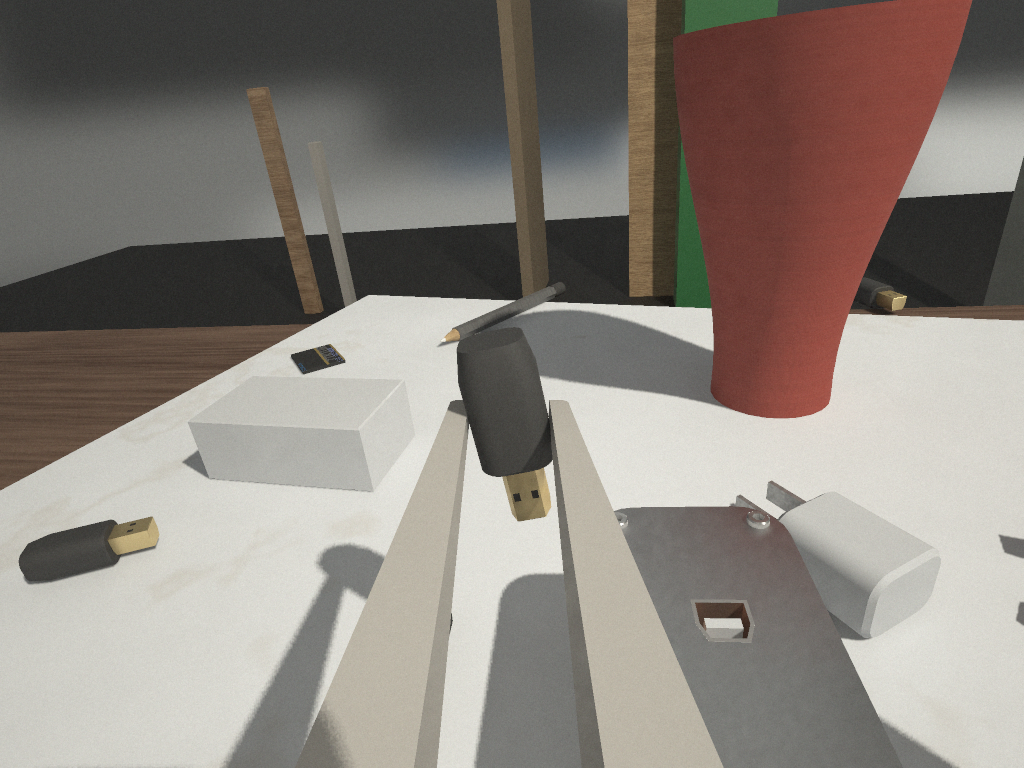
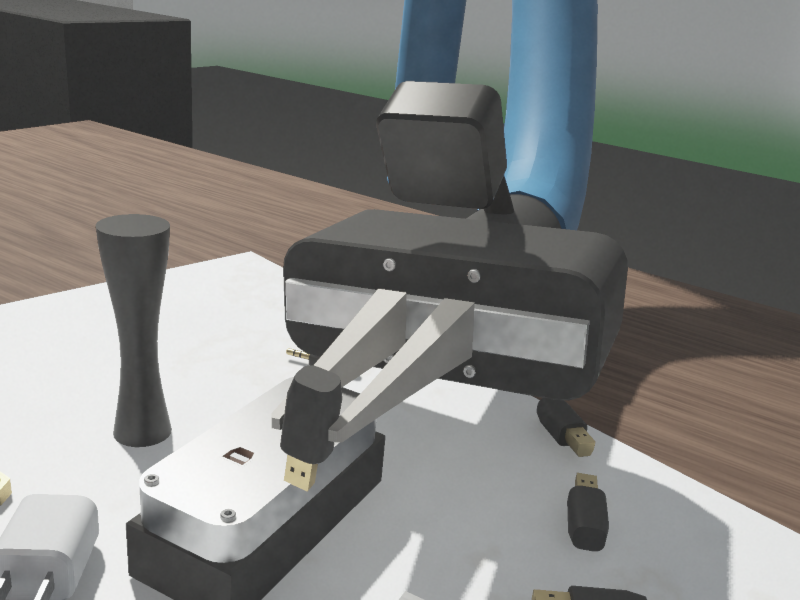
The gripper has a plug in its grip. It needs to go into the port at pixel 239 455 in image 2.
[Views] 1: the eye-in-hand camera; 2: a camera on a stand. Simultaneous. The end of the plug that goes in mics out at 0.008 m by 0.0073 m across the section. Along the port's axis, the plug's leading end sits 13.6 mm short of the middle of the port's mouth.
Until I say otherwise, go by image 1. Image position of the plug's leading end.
(531, 509)

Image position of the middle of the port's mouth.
(723, 620)

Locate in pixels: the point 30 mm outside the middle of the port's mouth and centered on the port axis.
(736, 482)

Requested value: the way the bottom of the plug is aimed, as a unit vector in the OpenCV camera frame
[0.22, 0.90, 0.38]

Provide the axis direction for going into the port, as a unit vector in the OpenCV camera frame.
[0.10, 0.89, 0.44]

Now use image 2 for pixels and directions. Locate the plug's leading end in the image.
(301, 479)

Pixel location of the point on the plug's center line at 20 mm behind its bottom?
(310, 426)

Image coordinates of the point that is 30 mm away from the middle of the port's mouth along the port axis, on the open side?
(240, 376)

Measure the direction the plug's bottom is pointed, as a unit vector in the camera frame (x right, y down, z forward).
[-0.18, 0.86, 0.48]

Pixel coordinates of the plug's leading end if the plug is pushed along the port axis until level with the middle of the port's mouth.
(299, 517)

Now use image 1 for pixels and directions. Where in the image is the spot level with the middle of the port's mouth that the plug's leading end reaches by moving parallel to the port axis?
(536, 560)

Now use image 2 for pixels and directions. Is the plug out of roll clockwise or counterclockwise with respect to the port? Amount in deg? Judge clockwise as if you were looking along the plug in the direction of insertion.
6° counterclockwise

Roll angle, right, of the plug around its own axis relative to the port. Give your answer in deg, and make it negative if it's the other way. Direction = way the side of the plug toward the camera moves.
+6

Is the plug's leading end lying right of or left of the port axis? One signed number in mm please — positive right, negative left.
+19.3

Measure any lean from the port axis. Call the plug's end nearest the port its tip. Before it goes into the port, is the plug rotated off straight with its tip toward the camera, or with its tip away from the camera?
It's rotated with its tip away from the camera.

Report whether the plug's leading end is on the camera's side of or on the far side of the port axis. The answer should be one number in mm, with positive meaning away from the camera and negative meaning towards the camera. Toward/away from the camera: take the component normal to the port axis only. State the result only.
-32.5

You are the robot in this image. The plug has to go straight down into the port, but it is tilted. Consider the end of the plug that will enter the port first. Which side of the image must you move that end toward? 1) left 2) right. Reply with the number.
2

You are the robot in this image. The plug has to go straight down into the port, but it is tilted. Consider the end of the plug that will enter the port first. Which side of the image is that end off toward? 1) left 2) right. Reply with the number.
1
